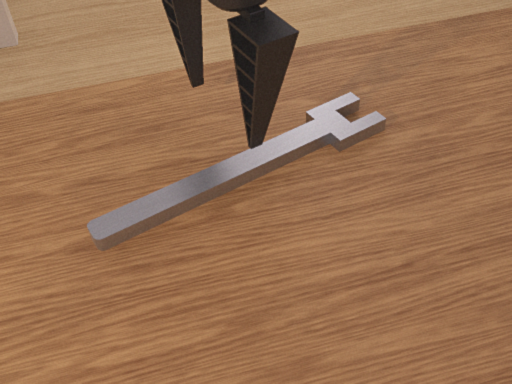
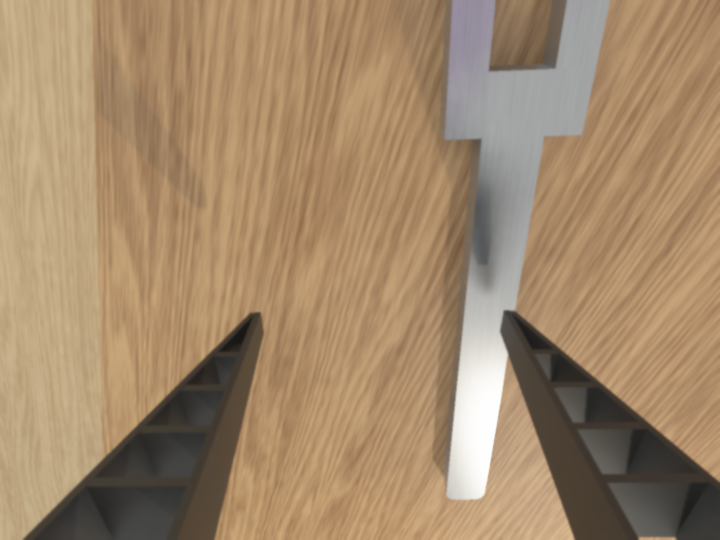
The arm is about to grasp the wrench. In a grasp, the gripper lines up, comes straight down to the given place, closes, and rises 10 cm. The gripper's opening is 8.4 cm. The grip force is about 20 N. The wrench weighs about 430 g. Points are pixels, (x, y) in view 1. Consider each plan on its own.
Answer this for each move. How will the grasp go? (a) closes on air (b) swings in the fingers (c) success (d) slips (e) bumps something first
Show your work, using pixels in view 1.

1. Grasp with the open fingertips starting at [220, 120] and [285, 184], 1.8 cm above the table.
Way in: clear.
Between the pads: nothing. They close 0.7 cm short of it.
Answer: a

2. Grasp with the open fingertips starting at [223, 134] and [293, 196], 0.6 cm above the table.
Way in: clear.
The fingers overlap it by 0.5 cm from their tips.
Width at the pads: 1.9 cm
Once gripped, the pads press on it head-on.
Weight: about 430 g
Center of mass: [255, 162], 0.1 cm horizontally from the middle of where it's gripped
The pads can hold that.
Answer: c

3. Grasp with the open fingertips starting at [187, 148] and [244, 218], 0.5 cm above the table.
Way in: clear.
The fingers overlap it by 0.7 cm from their tips.
Width at the pads: 1.8 cm
Once gripped, the pads press on it head-on.
Weight: about 430 g
Center of mass: [255, 162], 3.4 cm horizontally from the middle of where it's gripped
The pads can hold that.
Answer: c

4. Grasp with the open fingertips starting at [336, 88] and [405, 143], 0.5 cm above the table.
Way in: clear.
The fingers overlap it by 0.6 cm from their tips.
Width at the pads: 4.1 cm
Once gripped, the pads press on it head-on.
Weight: about 430 g
Center of mass: [255, 162], 10.2 cm horizontally from the middle of where it's gripped
That's more twist than the pads can resist.
Answer: b

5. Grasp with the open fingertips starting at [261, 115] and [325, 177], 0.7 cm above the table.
Way in: clear.
The fingers overlap it by 0.4 cm from their tips.
Width at the pads: 1.8 cm
Once gripped, the pads press on it head-on.
Weight: about 430 g
Center of mass: [255, 162], 3.2 cm horizontally from the middle of where it's gripped
The pads can hold that.
Answer: c

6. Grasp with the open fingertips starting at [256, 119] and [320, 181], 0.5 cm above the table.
Way in: clear.
The fingers overlap it by 0.6 cm from their tips.
Width at the pads: 1.8 cm
Once gripped, the pads press on it head-on.
Weight: about 430 g
Center of mass: [255, 162], 2.6 cm horizontally from the middle of where it's gripped
The pads can hold that.
Answer: c
